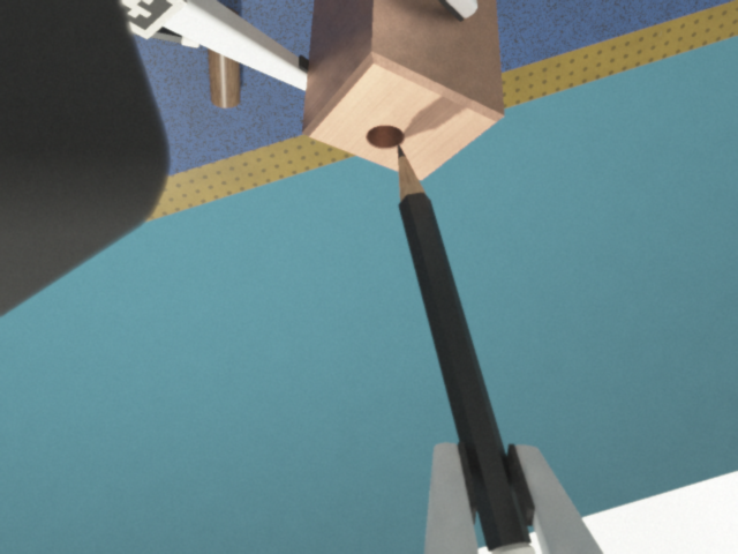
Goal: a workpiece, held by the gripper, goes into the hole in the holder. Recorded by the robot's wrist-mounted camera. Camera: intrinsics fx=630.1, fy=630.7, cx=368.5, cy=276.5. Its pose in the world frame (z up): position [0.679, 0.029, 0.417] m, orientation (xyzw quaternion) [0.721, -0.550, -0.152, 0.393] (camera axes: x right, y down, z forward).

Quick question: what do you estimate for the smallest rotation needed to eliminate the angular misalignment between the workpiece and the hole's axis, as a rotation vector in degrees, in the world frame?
[-8, -12, -1]
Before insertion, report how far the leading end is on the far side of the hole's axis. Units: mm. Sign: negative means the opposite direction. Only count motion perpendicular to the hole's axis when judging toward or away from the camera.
1.1
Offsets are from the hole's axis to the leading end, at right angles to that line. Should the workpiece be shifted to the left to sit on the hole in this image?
Yes
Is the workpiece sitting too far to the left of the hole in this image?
No
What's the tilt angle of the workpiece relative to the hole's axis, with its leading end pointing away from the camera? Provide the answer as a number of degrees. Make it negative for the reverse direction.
8
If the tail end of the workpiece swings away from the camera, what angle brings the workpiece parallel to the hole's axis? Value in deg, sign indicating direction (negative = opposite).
8
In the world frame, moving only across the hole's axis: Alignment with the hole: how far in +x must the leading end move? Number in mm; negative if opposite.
-0.3
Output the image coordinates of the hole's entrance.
[385, 137]
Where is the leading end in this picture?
[398, 146]
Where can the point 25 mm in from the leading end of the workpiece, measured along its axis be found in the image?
[418, 217]
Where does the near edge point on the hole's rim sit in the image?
[385, 125]
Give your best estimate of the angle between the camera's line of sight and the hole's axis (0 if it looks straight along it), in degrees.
53
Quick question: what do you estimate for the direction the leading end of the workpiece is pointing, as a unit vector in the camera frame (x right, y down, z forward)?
[-0.17, -0.83, 0.53]
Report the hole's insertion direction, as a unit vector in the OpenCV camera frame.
[0.03, -0.91, 0.42]
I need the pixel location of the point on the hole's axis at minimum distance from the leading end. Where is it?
[385, 143]
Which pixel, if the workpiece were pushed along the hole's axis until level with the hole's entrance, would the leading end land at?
[398, 140]
